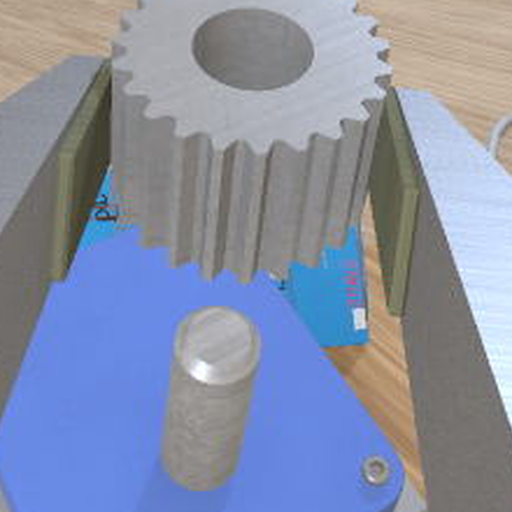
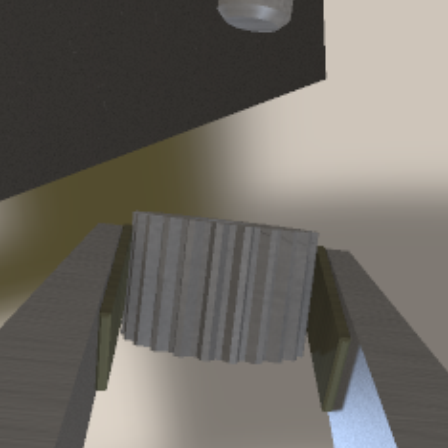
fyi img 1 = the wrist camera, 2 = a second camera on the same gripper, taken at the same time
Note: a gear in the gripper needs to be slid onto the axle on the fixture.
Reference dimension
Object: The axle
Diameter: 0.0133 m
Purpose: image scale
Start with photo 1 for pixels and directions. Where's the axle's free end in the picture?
(219, 336)

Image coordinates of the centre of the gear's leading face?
(239, 174)

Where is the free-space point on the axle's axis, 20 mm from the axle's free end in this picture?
(233, 251)

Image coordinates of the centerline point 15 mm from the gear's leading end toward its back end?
(248, 92)

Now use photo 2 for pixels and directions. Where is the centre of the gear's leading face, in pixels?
(226, 221)

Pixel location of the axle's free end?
(252, 24)

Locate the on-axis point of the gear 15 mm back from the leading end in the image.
(217, 301)

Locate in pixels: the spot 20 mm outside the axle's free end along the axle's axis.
(235, 135)

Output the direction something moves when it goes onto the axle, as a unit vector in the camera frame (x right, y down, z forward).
[0.15, -0.98, -0.08]

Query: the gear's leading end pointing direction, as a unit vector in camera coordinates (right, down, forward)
[0.12, -0.99, -0.08]

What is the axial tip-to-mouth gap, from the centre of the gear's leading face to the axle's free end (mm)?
36

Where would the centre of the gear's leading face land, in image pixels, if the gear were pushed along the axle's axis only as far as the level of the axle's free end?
(256, 25)

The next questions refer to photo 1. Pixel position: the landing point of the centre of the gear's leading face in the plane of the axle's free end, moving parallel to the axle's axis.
(213, 335)

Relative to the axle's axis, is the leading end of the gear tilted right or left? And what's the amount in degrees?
2 deg right

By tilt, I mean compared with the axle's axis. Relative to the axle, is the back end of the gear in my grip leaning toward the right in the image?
No

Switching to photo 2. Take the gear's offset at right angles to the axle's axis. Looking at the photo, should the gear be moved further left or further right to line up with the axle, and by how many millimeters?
Further left, 1 mm

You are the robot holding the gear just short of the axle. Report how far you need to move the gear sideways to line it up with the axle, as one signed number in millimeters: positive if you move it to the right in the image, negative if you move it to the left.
-1 mm
